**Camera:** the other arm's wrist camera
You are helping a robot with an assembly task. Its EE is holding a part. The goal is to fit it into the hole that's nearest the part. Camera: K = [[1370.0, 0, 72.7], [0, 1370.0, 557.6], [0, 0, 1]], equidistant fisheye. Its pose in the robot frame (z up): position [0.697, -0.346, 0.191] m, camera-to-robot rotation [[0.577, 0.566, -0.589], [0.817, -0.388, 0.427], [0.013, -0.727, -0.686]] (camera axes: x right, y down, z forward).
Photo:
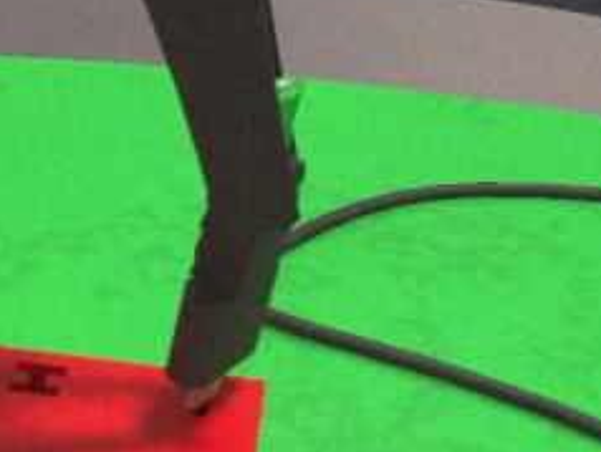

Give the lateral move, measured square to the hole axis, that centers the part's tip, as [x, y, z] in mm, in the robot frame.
[0.2, 0.2, 0.0]
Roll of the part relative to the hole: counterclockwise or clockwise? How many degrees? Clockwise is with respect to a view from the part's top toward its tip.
28 deg clockwise
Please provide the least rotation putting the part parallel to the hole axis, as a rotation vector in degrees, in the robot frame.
[4, -6, 0]
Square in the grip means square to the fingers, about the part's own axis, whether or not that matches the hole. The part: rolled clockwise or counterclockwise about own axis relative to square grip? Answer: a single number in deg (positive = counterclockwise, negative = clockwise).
-32
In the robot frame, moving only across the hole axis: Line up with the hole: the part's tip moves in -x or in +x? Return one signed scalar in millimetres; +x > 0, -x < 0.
0.2
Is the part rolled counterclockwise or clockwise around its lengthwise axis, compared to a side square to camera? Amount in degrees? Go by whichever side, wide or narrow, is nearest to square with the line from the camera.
27 deg clockwise
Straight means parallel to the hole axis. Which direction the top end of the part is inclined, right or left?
It is inclined to the right.
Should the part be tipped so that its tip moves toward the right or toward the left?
Its tip should move toward the right.
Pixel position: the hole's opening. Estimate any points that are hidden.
(202, 400)
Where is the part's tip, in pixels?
(201, 398)
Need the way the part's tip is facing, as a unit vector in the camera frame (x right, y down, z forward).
[-0.14, 0.69, 0.71]
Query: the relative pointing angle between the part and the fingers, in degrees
24
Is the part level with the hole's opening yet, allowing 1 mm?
Yes
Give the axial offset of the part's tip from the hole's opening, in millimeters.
0.4
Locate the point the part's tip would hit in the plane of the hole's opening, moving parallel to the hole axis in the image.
(201, 399)
